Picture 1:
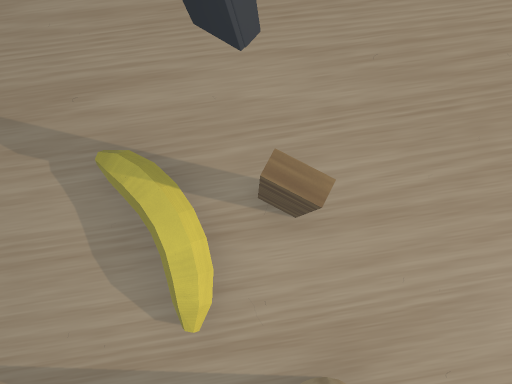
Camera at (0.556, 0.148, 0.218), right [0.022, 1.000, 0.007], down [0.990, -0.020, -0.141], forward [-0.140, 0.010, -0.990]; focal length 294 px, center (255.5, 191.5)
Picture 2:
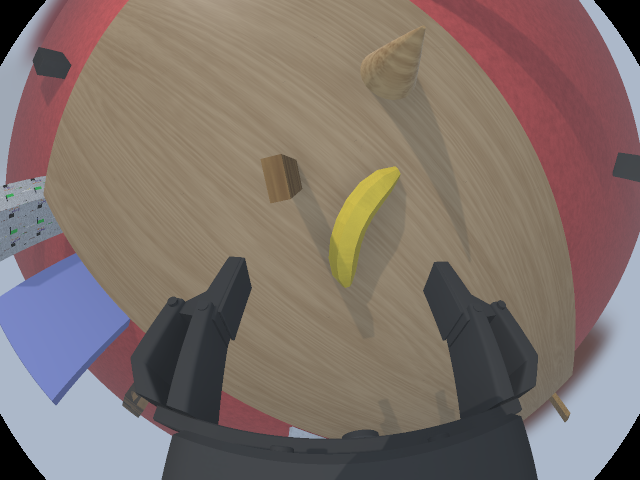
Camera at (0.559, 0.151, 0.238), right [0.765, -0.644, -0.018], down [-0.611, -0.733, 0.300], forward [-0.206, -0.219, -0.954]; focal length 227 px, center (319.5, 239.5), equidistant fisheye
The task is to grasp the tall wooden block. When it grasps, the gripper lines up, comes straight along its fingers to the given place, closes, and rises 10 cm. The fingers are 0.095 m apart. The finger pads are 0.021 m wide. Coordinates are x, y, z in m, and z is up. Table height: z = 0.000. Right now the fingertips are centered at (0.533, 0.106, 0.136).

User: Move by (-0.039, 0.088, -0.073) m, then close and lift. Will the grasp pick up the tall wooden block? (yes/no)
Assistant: no
